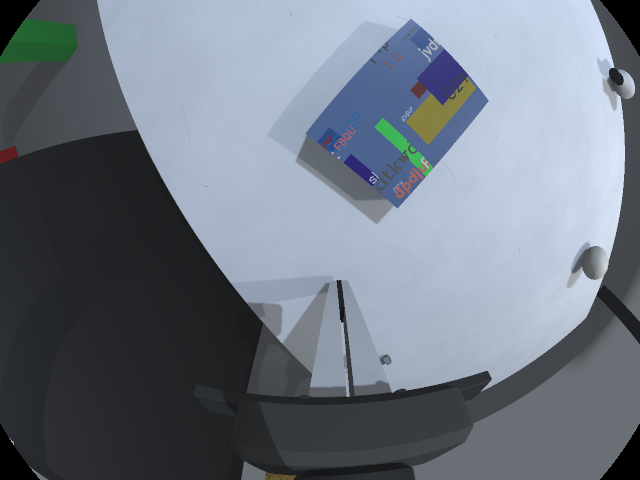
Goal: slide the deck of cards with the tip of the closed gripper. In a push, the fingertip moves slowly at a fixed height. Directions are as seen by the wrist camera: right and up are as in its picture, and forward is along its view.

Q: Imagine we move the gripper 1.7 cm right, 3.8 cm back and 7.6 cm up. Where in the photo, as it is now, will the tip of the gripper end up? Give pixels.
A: [375, 160]

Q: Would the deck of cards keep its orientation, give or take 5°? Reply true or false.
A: true
